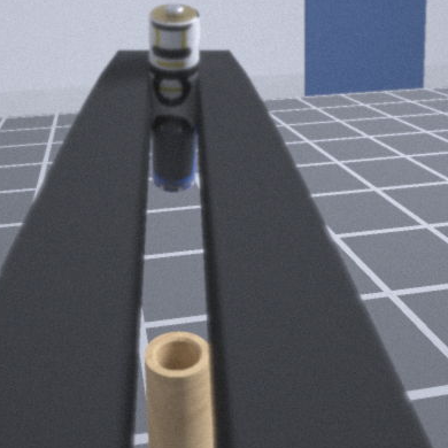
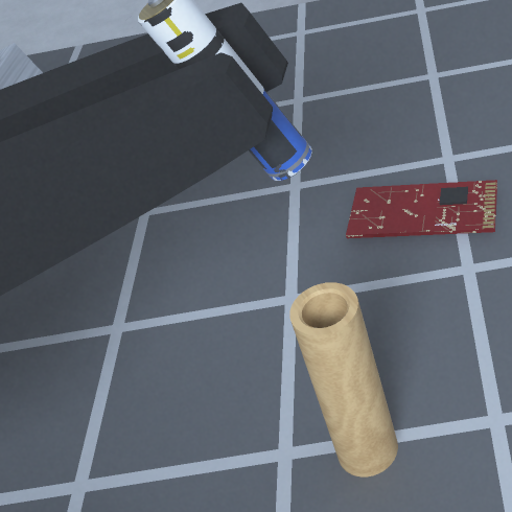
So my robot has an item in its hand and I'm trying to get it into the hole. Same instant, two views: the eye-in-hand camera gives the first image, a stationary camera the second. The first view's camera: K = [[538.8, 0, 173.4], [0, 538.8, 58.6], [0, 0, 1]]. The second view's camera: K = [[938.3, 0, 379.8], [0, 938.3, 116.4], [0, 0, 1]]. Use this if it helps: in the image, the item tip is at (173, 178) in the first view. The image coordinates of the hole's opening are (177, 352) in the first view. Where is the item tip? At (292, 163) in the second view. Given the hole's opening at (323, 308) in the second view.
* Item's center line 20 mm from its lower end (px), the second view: (235, 94)
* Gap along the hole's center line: 44.2 mm
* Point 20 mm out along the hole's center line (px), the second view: (304, 246)
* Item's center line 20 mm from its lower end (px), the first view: (173, 110)
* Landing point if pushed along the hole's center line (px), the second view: (335, 309)
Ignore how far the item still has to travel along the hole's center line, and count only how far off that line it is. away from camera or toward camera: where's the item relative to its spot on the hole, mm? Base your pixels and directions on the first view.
away from camera, 3.0 mm
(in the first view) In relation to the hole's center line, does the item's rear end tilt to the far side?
No
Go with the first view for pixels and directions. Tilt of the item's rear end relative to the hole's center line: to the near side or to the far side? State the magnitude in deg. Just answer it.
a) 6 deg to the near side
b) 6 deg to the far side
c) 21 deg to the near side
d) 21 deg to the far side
c
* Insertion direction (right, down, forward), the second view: [0.18, 0.80, 0.57]
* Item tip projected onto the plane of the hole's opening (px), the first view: (179, 344)
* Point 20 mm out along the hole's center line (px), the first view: (174, 278)
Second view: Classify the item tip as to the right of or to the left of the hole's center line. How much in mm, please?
Right, 2.6 mm
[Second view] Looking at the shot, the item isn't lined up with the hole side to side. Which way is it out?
Right
